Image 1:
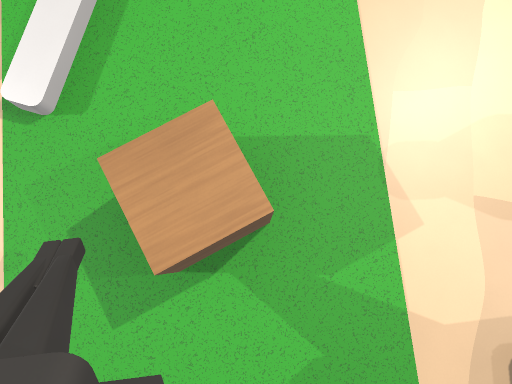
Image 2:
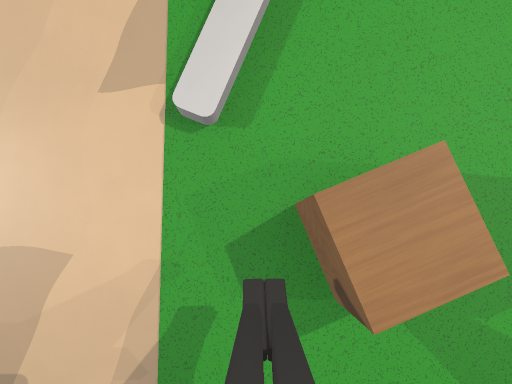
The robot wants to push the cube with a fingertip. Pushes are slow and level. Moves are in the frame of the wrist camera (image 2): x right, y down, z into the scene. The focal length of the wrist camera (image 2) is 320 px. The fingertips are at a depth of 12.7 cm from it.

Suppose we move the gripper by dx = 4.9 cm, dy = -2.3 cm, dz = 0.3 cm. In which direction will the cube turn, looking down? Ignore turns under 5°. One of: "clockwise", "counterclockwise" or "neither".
clockwise
